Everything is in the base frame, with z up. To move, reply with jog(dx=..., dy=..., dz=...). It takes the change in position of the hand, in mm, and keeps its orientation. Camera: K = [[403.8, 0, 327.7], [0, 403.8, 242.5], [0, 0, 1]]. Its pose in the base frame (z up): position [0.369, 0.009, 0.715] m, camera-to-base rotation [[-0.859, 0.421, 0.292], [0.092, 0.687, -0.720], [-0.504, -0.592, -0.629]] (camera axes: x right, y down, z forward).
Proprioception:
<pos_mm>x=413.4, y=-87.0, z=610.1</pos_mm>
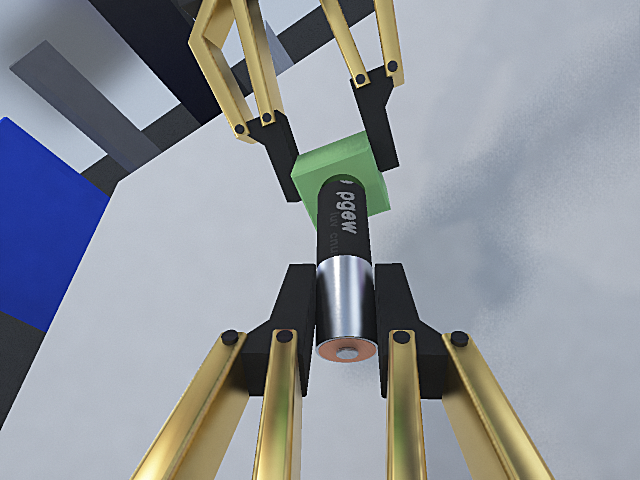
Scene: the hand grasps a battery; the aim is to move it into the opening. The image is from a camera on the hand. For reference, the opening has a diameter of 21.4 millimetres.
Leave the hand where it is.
jog(dx=0.0, dy=0.0, dz=0.0)
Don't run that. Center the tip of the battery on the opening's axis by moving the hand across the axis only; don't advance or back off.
jog(dx=1.4, dy=0.8, dz=-2.8)
